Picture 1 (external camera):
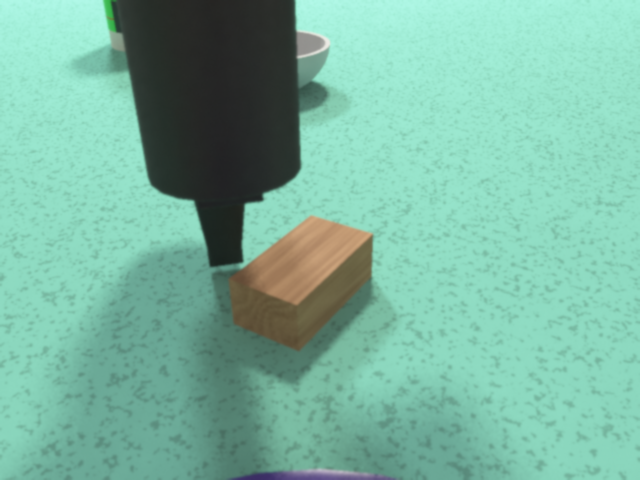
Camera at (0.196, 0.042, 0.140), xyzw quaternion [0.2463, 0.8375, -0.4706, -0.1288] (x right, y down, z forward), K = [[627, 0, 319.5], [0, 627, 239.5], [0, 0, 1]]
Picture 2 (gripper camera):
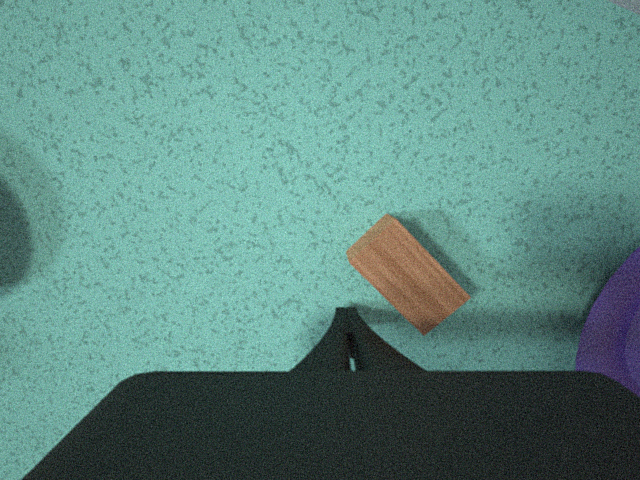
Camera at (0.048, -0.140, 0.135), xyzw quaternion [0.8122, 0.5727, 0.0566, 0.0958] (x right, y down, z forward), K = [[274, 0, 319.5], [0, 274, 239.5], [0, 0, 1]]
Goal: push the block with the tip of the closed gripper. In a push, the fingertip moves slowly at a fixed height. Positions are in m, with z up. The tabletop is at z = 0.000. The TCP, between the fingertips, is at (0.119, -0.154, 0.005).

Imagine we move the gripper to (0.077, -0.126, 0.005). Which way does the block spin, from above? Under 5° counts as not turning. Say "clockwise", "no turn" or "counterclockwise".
clockwise

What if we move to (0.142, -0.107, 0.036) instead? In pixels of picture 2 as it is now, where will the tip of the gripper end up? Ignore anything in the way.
(475, 370)

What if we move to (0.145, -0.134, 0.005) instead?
(395, 349)
